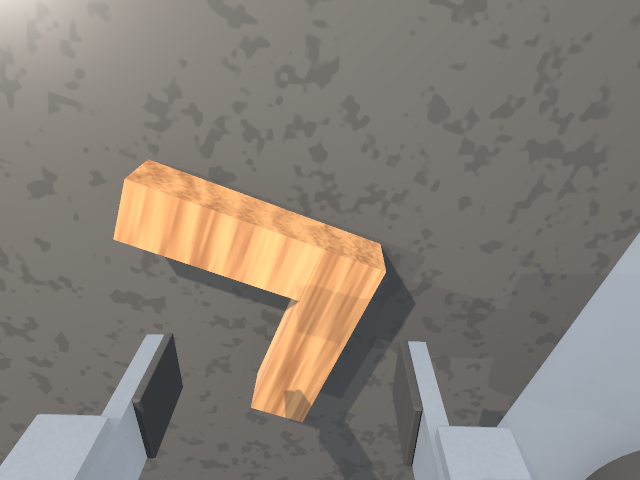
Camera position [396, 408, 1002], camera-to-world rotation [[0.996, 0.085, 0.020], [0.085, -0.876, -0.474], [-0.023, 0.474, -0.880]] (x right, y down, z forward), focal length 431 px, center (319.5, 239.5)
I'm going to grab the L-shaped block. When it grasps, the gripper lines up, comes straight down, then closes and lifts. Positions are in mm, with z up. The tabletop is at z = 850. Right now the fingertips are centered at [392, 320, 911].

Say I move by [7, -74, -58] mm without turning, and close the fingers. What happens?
It's held firmly, and lifts cleanly.
